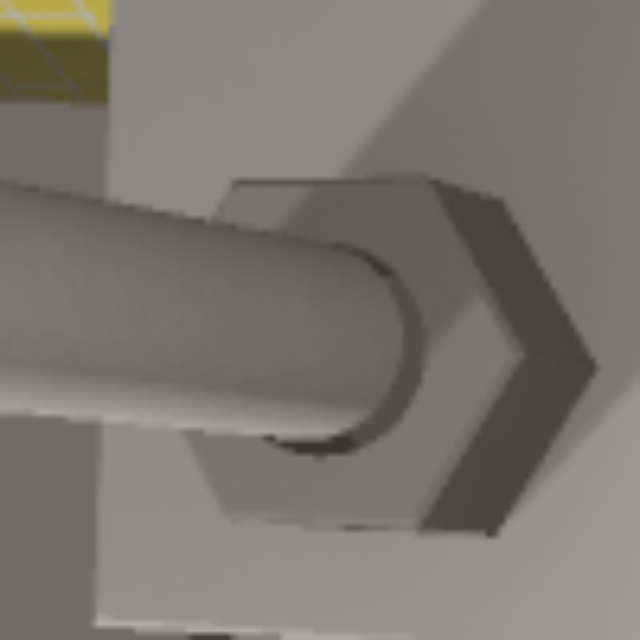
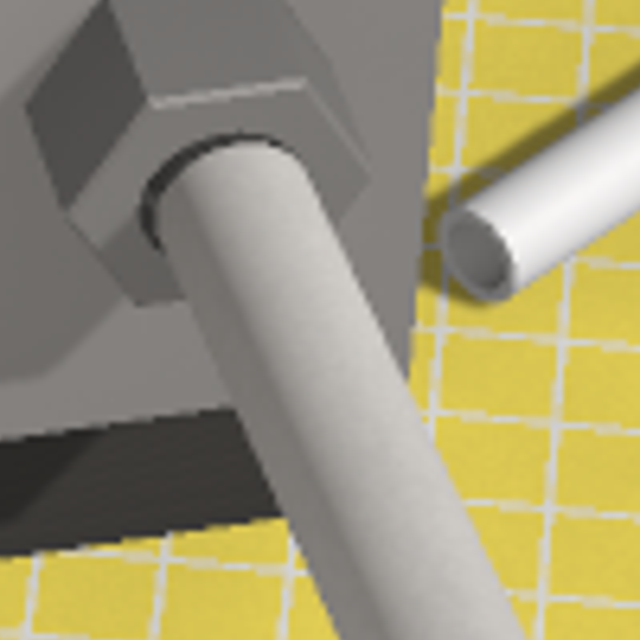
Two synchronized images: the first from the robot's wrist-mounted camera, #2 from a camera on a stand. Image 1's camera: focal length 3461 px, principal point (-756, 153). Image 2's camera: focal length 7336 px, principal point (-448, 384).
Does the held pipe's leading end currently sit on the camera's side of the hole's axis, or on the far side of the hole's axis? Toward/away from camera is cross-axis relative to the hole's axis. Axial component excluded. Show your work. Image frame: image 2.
Image 2: tip at (232, 205), hole at (221, 198)
Image 1: tip at (306, 340), hole at (320, 349)
Let g be the gap along the axis, d the offset away from image 2's camera, and s the offset to the right in image 2
s ≈ 0.4 mm
In image 2 it looks 0.7 mm out along the axis: 0.7 g + 0.71 d = 0.7
In image 1 it looks -0.3 mm across the axis (down is positive): -0.88 d + 0.48 s = -0.3
Solving: g = 0.4 mm, d = 0.6 mm
So: far side
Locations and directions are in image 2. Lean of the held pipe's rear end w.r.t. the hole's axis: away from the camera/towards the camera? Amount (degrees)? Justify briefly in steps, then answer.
Tip at (232, 205)
30 mm back along its center line: (379, 523)
If it were straight, that would be at (360, 532)
The difference has a component of 1.5 px towards the camera
At about 11.32 px/mm, that's 1.5 / 11.32 = 0.1 mm
Its rear end leans asin(0.1 / 30) = 0° that way
So: 0 degrees
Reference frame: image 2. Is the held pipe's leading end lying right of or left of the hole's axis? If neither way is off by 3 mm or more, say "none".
none
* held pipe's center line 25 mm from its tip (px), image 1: (67, 306)
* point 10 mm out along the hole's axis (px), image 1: (239, 333)
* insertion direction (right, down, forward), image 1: [0.63, 0.12, 0.77]
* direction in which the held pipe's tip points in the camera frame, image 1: [0.66, 0.10, 0.74]
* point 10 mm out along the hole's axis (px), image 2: (263, 303)
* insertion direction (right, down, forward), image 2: [-0.19, -0.67, 0.72]
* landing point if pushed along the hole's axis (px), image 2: (230, 202)
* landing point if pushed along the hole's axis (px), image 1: (309, 340)
